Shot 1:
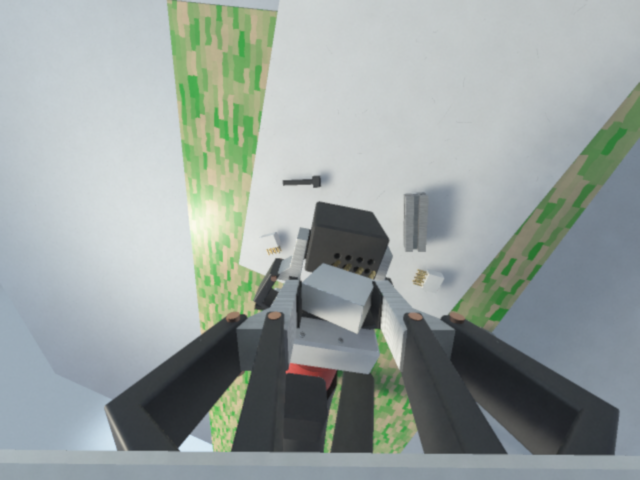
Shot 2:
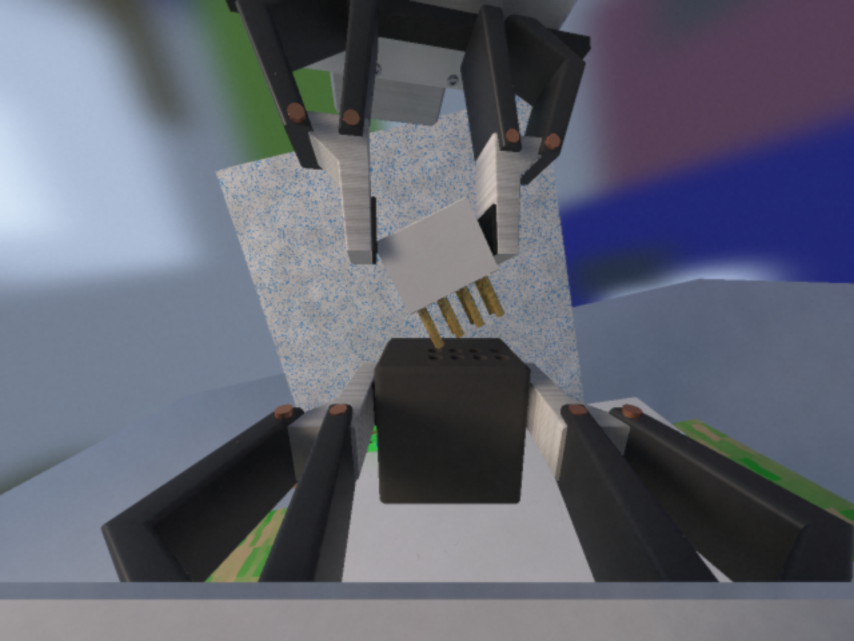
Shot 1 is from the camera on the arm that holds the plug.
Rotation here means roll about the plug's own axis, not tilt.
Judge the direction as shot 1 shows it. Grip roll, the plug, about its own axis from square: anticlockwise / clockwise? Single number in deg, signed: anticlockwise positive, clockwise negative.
-6
